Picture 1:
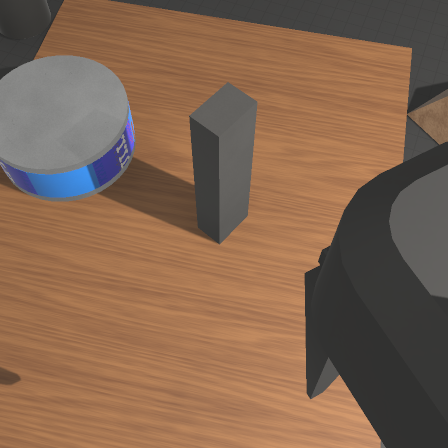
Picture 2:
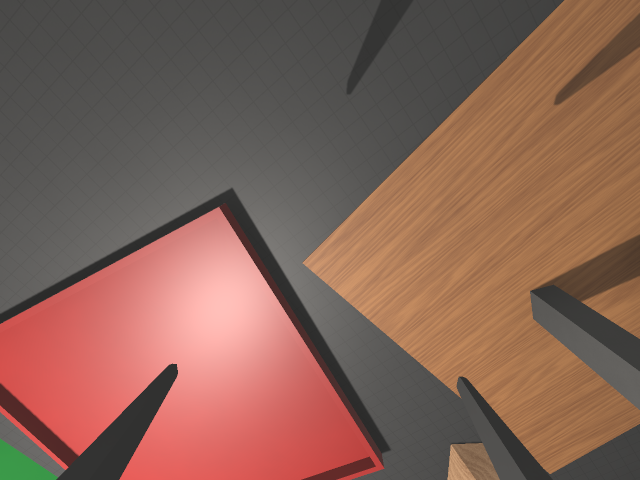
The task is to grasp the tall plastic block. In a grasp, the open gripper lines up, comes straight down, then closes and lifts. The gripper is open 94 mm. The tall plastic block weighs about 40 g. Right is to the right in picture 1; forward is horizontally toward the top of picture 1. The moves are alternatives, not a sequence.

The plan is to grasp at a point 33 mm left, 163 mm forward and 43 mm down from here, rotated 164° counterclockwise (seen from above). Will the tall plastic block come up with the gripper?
No

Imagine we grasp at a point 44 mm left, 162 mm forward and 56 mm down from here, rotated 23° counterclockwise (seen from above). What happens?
It's held firmly, and lifts cleanly.

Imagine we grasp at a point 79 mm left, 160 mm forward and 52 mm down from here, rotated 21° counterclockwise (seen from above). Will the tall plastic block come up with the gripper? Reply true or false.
false

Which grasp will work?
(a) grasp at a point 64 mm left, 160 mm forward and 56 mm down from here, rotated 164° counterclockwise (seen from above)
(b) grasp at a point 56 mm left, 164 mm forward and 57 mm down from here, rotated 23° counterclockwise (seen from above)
(b)

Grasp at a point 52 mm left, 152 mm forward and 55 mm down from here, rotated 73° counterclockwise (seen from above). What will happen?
It slips out as the fingers close.

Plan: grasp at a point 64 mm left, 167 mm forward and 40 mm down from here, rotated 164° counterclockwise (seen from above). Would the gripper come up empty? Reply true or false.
true

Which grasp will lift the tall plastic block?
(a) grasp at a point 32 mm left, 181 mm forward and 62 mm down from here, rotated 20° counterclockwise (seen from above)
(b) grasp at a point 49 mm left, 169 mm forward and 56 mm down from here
(b)

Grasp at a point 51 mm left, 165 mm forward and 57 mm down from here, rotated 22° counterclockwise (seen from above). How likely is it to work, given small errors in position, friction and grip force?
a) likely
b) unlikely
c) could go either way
a
